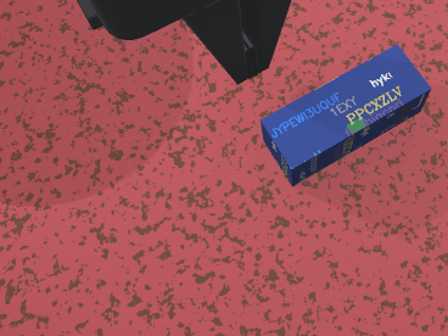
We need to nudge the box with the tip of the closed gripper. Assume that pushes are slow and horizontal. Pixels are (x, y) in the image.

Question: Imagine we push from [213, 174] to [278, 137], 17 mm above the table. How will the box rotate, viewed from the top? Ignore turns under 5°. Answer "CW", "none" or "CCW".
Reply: none
